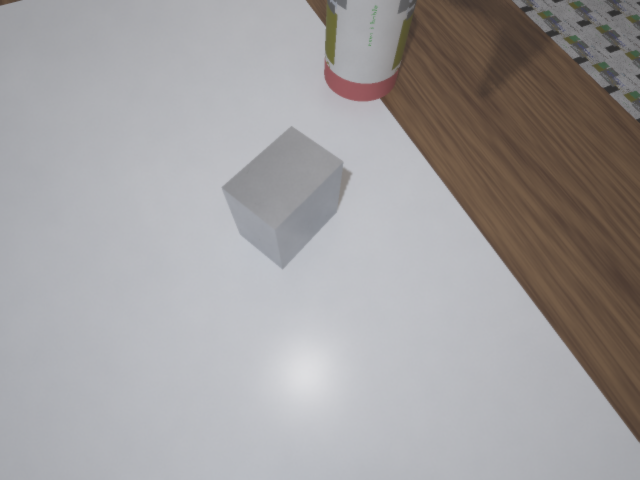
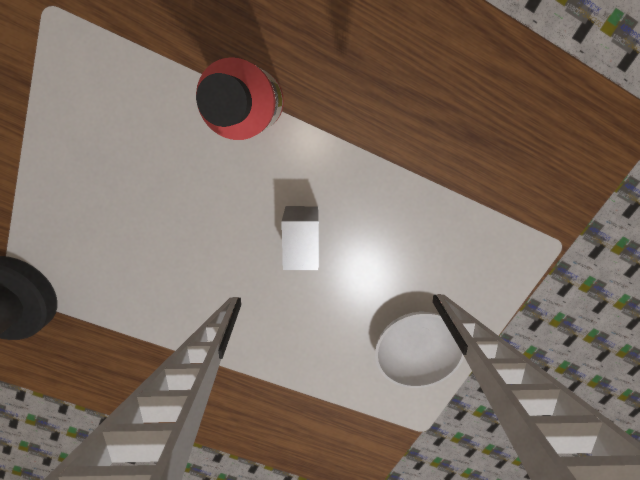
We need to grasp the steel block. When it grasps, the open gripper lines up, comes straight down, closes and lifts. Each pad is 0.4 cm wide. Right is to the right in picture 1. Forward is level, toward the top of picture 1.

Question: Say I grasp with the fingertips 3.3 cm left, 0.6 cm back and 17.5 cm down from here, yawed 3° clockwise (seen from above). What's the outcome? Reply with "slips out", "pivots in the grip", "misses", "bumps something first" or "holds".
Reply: holds
